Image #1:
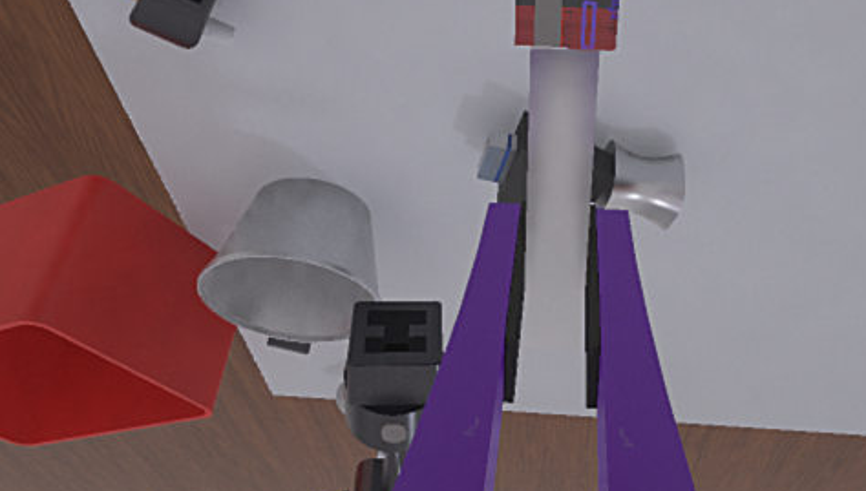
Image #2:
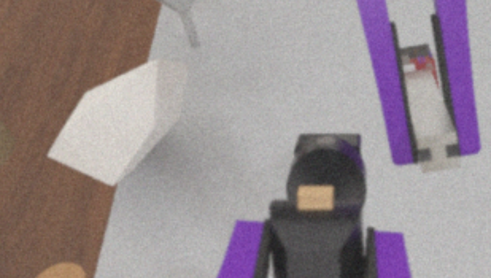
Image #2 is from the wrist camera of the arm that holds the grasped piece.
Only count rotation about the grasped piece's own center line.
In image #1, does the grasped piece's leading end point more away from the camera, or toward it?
Toward

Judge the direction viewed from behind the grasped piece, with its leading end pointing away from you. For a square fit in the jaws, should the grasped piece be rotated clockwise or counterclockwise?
Clockwise

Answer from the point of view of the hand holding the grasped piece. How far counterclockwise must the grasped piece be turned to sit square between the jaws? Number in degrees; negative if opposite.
-5

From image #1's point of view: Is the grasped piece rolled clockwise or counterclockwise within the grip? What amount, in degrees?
Clockwise, 5 degrees

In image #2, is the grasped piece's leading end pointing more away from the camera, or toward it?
Away

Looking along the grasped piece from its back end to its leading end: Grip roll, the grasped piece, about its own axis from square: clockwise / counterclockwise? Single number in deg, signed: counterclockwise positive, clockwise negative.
5
